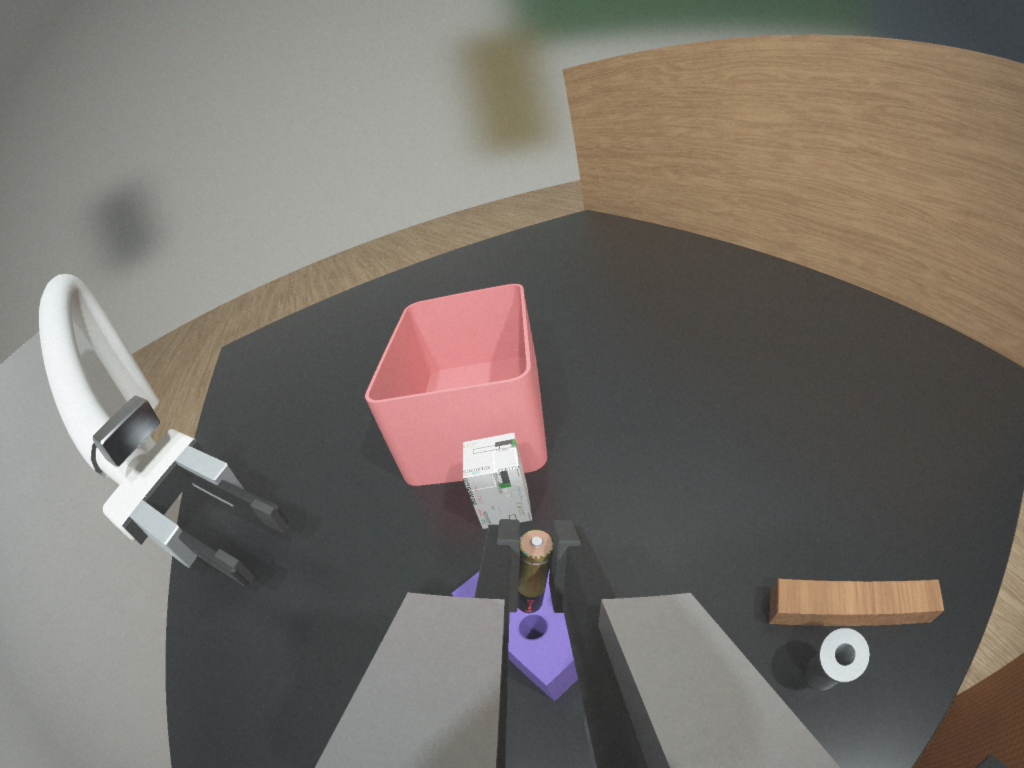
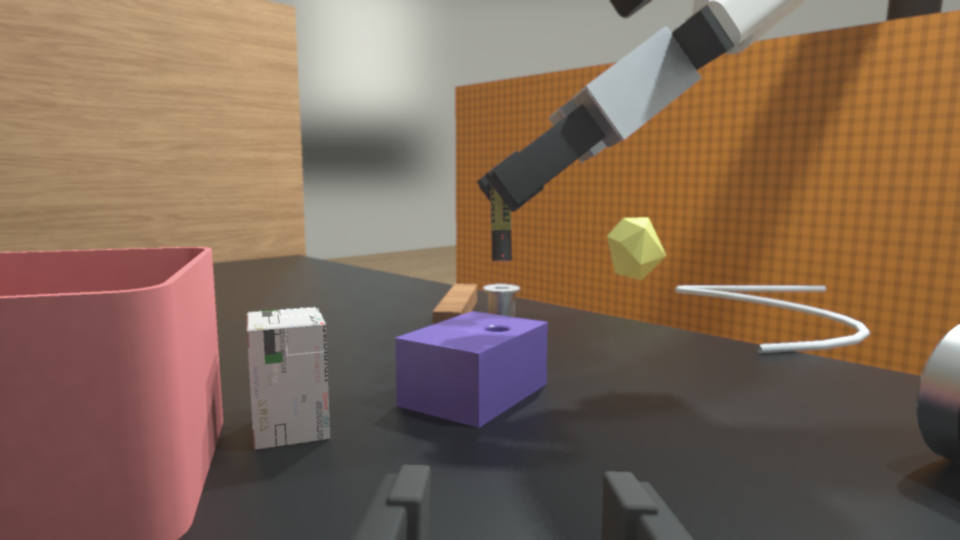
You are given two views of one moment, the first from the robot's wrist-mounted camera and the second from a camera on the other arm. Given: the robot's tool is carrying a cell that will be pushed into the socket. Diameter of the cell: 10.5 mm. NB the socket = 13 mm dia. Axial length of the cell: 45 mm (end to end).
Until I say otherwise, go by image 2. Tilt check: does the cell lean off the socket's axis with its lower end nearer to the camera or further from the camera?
nearer
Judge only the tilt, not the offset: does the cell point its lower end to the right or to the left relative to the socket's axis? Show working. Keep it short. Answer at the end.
Lower end at (502, 261)
30 mm back along its center line: (500, 202)
If it were straight, that would be at (502, 202)
The difference has a component of 1.9 px to the left
At about 1.97 px/mm, that's 1.9 / 1.97 = 1.0 mm
Its rear end leans asin(1.0 / 30) = 2° that way, so its lower end points to the right
Final answer: right
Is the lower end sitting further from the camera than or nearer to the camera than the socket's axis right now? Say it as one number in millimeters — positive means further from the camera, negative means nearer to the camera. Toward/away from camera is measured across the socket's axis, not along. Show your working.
Image 2: lower end at (502, 261), socket at (496, 328)
Image 1: lower end at (529, 601), socket at (532, 626)
Let g be the gap along the axis, d the offset away from image 2's camera, and s the offset to the right in image 2
s ≈ 2.4 mm
In image 2 it looks 34.2 mm out along the axis: 0.97 g + 0.25 d = 34.2
In image 1 it looks 2.2 mm across the axis (right is positive): 0.82 d - 0.57 s = 2.2
Solving: g = 34.1 mm, d = 4.4 mm
Final answer: 4.4
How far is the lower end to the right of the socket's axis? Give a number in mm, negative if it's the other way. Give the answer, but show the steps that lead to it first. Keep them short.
Lower end at (502, 261), socket at (496, 328)
Gap along the axis ≈ 34.2 mm
Pushed straight in, it lands at (501, 326)
Its miss has a component of 4.7 px to the right
Scale that way ≈ 1.94 px/mm
Offset = 4.7 / 1.94 = 2.4 mm
Final answer: 2.4
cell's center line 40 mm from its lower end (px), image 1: (535, 549)
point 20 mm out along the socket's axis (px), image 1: (525, 608)
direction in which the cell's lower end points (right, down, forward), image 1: [-0.02, 0.80, 0.59]
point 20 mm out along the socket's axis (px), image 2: (497, 289)
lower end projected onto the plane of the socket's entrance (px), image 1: (540, 632)
